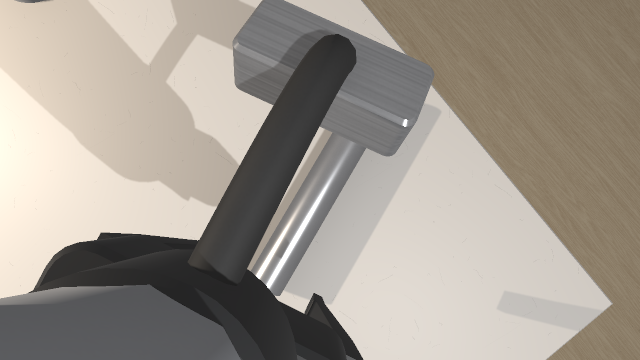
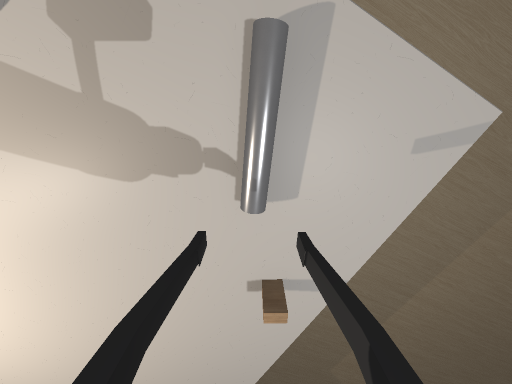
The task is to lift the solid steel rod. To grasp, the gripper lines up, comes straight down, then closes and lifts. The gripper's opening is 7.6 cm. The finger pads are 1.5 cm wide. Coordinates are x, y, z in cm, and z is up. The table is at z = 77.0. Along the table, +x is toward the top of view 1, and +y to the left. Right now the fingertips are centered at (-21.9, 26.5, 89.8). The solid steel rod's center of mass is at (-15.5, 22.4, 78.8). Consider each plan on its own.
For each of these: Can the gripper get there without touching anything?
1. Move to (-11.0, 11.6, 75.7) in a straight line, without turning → No.
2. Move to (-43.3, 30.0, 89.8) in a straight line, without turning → Yes.
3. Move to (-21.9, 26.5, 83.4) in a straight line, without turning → Yes.
